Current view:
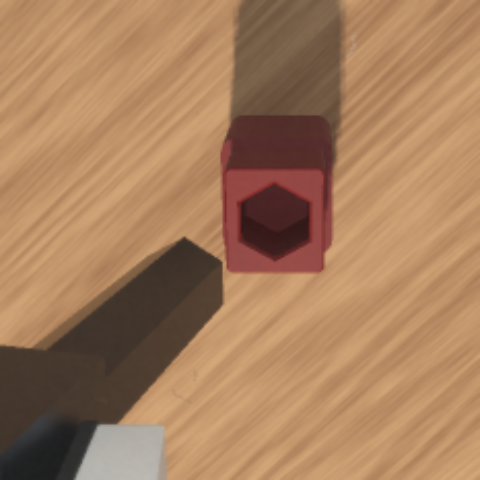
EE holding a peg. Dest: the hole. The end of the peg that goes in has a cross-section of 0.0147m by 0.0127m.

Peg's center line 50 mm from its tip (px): (31, 425)
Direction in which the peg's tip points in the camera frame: [0.24, -0.25, 0.94]
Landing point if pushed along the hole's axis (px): (206, 220)
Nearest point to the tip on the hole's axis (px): (268, 279)
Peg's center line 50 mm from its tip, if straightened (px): (133, 443)
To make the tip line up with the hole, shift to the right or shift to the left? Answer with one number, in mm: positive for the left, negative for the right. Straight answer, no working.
-13
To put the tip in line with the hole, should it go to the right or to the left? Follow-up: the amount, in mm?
Right, 13 mm
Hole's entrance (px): (274, 221)
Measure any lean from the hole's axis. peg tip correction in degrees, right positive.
-14
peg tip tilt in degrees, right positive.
14
